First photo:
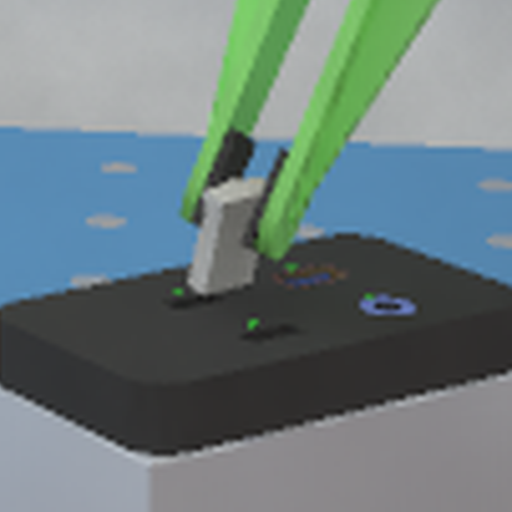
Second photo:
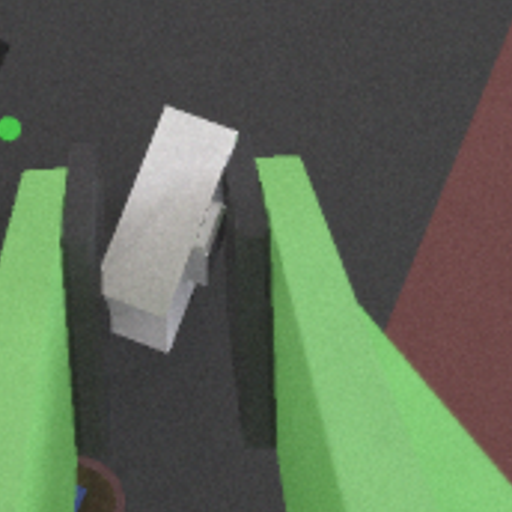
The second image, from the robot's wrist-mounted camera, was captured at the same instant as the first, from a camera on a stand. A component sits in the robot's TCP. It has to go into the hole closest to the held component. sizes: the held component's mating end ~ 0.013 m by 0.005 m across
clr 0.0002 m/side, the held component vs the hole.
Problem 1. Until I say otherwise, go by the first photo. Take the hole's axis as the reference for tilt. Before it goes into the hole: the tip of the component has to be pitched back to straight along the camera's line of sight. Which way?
Toward the lens

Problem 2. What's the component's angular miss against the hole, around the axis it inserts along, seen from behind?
2 degrees counterclockwise

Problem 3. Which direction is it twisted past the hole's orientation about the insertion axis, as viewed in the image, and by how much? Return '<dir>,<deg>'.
counterclockwise,2

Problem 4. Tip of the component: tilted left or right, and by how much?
Left by 10°

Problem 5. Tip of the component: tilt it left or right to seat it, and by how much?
Right by 10°

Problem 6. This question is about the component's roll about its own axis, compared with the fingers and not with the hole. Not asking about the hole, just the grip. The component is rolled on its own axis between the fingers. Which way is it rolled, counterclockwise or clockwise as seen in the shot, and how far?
Clockwise, 24°

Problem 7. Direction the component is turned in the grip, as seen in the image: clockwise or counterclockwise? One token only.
clockwise

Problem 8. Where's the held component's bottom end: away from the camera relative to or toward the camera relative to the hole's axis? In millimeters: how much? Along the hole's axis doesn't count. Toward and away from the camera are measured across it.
away, 3 mm

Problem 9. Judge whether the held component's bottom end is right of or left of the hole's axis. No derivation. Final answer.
right

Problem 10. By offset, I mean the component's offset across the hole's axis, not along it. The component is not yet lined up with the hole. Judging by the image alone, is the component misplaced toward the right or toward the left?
Toward the right
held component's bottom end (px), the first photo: (219, 284)
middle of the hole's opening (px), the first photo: (195, 301)
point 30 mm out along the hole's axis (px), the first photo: (198, 159)
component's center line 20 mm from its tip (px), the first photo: (238, 201)
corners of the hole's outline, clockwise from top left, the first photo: (161, 303), (212, 292), (229, 299), (178, 310)
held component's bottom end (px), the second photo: (168, 271)
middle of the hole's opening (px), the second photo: (193, 218)
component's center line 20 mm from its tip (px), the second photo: (165, 219)
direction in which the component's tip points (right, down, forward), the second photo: [0.07, 0.24, 0.97]
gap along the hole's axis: 3 mm
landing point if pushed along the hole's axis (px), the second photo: (159, 272)
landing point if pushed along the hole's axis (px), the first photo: (219, 297)
